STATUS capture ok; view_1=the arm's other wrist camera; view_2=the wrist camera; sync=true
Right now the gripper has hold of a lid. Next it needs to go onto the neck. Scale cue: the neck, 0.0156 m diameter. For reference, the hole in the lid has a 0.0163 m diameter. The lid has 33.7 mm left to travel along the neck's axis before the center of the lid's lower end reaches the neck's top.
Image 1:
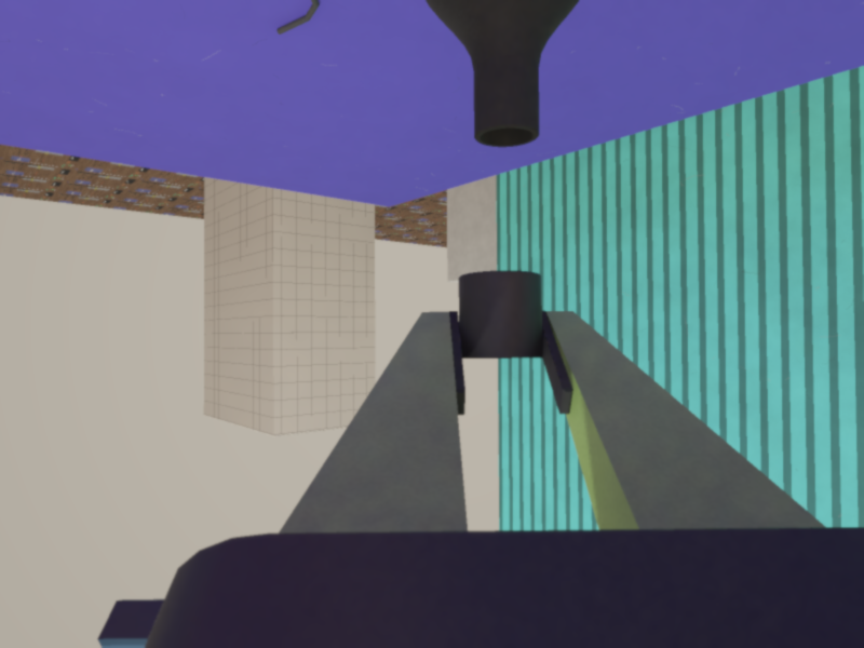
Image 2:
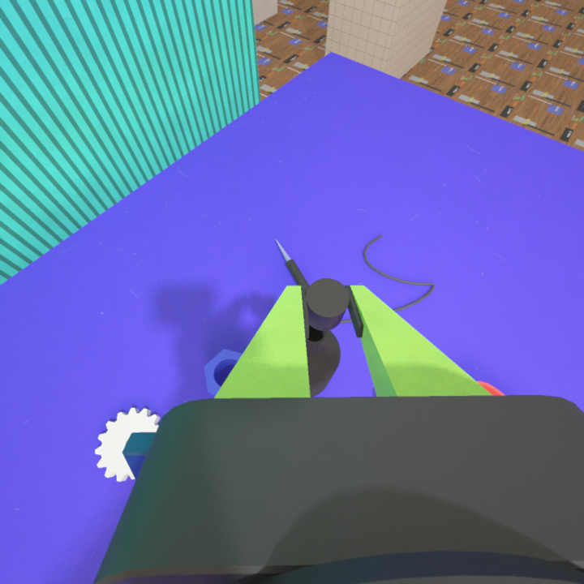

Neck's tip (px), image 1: (506, 137)
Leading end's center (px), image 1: (499, 276)
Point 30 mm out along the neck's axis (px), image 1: (507, 261)
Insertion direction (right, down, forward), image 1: [-0.01, -1.00, 0.02]
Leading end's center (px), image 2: (323, 312)
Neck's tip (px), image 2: (314, 331)
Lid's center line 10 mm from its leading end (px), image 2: (325, 305)
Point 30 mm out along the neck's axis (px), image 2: (318, 311)
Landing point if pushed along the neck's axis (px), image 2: (318, 335)
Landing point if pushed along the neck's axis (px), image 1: (498, 134)
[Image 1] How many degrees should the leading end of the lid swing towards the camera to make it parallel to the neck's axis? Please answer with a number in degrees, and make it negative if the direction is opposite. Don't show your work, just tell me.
2
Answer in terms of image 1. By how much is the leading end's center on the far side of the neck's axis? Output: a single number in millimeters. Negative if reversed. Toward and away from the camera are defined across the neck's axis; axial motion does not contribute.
-2.5
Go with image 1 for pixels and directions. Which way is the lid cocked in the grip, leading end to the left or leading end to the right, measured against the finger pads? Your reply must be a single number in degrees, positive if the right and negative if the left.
0
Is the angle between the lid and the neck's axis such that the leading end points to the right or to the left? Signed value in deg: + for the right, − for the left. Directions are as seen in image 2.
-1
